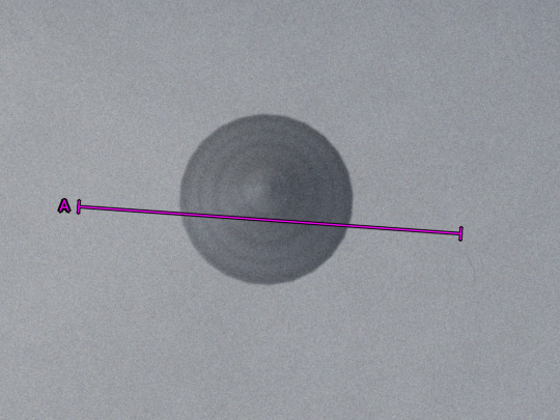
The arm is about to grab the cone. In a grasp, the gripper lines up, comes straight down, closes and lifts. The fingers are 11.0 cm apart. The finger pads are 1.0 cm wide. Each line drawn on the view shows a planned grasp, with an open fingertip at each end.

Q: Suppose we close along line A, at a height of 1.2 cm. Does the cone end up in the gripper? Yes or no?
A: No
